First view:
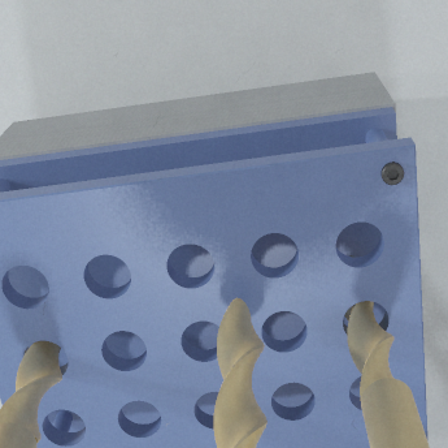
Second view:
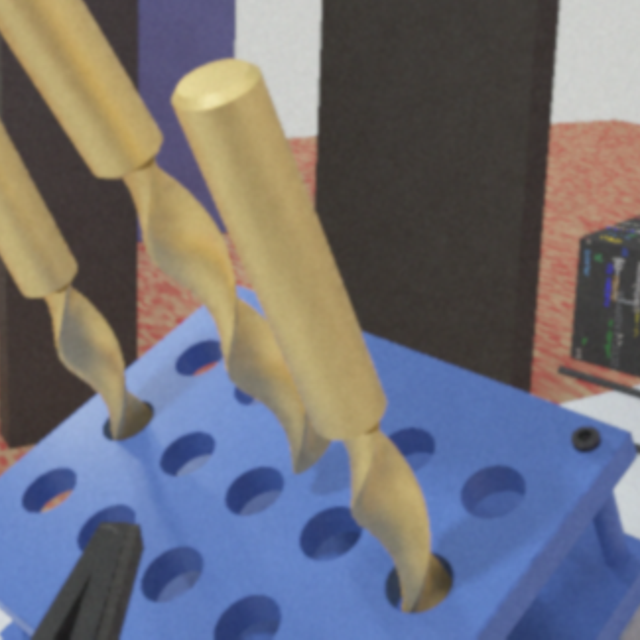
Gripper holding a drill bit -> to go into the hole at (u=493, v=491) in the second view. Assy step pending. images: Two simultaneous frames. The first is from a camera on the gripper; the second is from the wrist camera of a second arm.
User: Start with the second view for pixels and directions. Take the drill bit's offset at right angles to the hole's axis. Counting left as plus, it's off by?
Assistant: 26 mm
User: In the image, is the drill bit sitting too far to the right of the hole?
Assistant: No
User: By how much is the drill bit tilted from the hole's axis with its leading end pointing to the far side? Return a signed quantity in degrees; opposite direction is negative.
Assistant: +3
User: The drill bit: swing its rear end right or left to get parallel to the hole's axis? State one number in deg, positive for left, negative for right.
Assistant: -6
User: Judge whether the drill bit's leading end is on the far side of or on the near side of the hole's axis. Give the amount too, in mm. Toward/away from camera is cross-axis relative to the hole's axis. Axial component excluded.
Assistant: 18 mm to the far side
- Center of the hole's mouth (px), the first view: (359, 245)
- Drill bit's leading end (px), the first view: (240, 317)
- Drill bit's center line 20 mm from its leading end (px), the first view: (240, 366)
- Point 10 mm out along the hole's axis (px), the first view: (364, 261)
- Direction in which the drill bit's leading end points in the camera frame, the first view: [0.00, -0.58, 0.81]
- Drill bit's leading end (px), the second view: (313, 450)
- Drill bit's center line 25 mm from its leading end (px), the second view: (254, 355)
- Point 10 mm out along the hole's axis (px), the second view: (479, 449)
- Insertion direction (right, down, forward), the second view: [0.26, 0.82, 0.50]
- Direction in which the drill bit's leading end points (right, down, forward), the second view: [0.34, 0.76, 0.55]
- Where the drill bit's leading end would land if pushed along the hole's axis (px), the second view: (325, 477)
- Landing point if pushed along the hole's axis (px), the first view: (240, 305)
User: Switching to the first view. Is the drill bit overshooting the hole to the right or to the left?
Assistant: left
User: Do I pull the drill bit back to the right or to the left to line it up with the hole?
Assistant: right
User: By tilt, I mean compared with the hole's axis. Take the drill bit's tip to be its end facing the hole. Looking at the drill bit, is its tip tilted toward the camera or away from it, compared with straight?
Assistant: toward
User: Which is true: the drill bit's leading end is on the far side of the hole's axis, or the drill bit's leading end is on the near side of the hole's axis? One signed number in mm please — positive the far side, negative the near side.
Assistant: +11
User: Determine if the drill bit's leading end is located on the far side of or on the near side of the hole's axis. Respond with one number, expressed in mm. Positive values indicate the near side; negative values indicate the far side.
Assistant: -11
